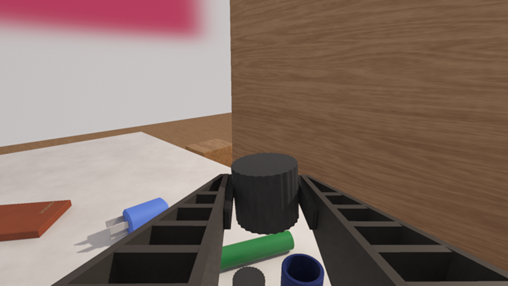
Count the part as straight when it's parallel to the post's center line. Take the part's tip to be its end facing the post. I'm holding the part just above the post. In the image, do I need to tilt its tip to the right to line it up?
No
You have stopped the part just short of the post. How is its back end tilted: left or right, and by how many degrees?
Left, 4.8°
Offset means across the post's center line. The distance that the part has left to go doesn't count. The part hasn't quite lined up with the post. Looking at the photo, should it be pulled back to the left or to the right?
It should be pulled back to the right.
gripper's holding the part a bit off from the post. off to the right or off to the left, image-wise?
to the left
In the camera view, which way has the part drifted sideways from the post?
To the left
